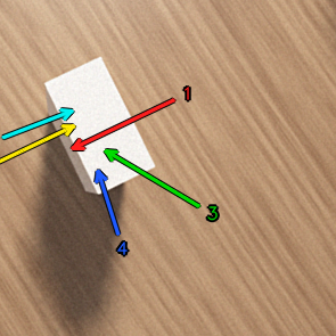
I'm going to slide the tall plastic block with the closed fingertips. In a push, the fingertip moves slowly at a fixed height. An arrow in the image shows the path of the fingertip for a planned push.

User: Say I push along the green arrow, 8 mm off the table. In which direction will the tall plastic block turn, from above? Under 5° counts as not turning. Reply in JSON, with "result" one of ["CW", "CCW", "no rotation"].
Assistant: {"result": "CW"}
